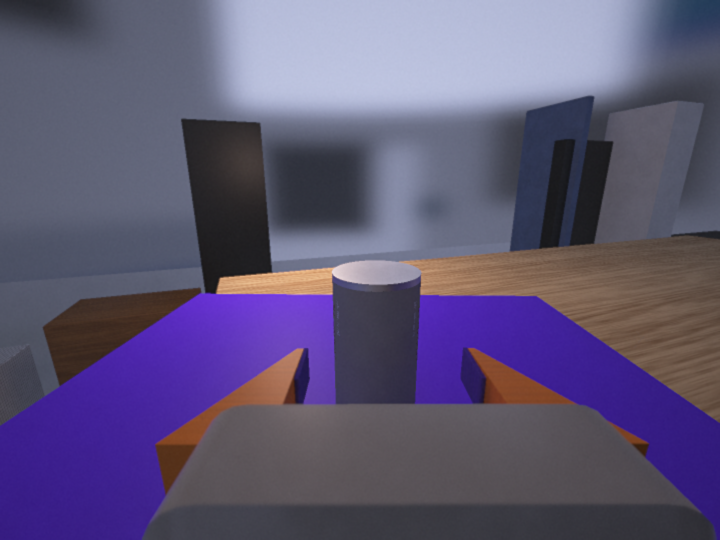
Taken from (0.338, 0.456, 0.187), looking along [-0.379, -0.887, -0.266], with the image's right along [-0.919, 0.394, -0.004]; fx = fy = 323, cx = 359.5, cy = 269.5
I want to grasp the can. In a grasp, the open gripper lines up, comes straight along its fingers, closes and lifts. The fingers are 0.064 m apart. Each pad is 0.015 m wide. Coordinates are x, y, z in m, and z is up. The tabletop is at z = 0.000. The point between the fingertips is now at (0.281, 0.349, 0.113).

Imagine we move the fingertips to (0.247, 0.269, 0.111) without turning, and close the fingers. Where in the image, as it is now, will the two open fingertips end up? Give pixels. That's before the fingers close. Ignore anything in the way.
(328, 296) and (422, 296)

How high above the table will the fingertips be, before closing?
0.111 m

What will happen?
It slips out as the fingers close.
